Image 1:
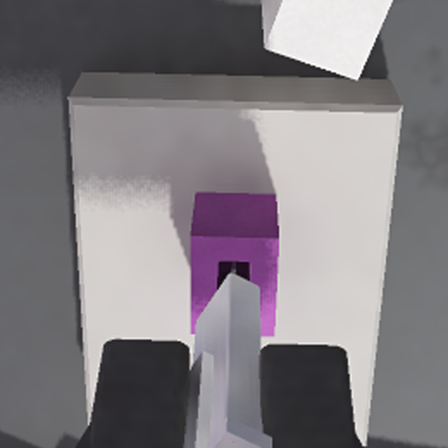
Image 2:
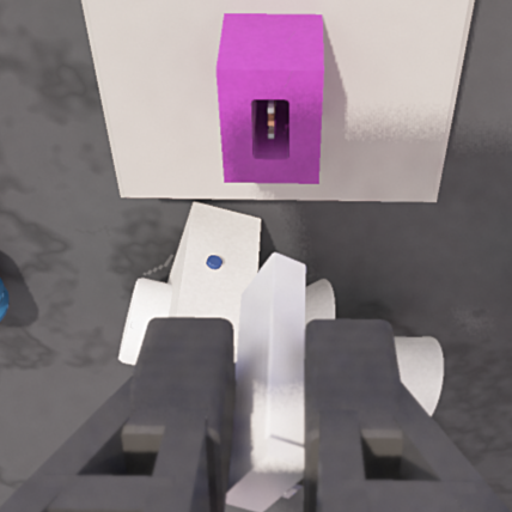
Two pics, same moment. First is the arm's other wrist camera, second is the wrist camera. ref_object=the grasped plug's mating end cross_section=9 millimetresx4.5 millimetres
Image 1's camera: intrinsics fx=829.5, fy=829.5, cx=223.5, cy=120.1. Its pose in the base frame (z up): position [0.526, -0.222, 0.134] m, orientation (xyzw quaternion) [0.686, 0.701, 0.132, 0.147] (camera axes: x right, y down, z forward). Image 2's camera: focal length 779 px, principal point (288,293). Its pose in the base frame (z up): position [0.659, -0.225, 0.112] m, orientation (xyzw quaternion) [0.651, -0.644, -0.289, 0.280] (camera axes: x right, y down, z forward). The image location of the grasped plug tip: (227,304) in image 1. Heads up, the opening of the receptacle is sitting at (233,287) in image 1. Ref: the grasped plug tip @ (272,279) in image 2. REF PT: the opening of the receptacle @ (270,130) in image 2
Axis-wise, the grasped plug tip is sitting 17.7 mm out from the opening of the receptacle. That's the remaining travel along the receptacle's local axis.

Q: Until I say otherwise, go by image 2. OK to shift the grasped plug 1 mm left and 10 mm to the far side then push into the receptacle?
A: Not yet. That move goes the wrong way. Turn the grasped plug 29 deg counterclockwise, as seen from its rear end. Move the grasped plug 1 mm left and 10 mm to the near side. Then push it straight in.
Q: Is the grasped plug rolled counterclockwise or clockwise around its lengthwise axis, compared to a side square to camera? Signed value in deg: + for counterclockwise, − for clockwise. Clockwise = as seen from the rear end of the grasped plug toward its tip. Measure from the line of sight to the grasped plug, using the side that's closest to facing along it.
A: -27
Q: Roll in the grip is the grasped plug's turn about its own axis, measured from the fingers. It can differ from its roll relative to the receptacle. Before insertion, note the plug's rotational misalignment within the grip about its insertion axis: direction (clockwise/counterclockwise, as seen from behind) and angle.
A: Clockwise, 29°
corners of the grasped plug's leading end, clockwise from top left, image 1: (230,270), (261,286), (225,336), (195,321)
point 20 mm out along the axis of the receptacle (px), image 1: (231,376)
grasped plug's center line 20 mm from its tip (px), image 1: (223,416)
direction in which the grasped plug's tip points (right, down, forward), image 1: [0.02, -0.39, 0.92]
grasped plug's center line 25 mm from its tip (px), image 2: (265,456)
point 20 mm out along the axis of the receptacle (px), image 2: (265,235)
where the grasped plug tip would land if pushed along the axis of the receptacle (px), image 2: (276,187)
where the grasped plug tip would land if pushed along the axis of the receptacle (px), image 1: (230,233)
